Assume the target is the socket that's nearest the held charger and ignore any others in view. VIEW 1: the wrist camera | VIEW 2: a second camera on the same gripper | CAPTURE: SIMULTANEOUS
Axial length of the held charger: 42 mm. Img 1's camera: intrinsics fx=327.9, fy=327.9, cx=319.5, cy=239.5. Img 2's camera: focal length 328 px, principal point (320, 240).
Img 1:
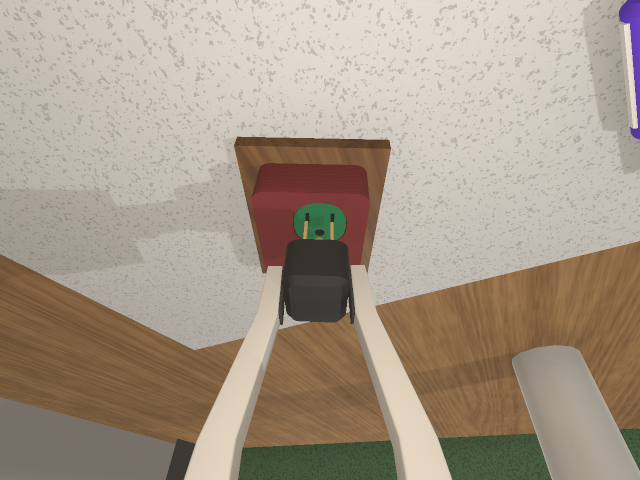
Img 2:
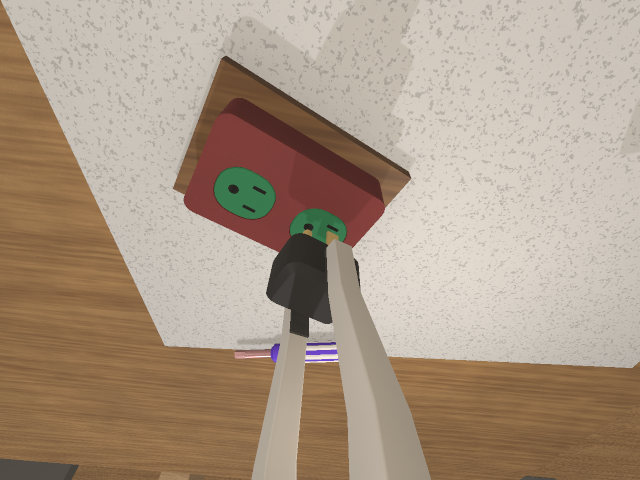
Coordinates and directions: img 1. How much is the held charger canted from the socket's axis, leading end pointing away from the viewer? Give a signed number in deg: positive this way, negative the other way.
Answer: -0.2
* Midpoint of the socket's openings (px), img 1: (319, 224)
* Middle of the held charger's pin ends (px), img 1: (319, 232)
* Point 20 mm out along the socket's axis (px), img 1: (318, 255)
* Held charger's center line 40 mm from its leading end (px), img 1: (315, 300)
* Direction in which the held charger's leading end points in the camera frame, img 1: [0.04, -0.75, 0.66]
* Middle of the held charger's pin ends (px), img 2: (317, 237)
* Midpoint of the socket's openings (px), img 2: (318, 232)
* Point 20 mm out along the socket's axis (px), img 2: (316, 257)
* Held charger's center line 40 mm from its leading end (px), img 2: (313, 296)
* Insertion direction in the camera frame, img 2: [0.04, -0.63, 0.78]
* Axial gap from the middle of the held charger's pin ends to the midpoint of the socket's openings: 5.0 mm
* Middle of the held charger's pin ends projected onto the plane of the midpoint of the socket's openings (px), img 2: (317, 231)
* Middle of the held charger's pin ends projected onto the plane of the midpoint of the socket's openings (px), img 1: (319, 225)
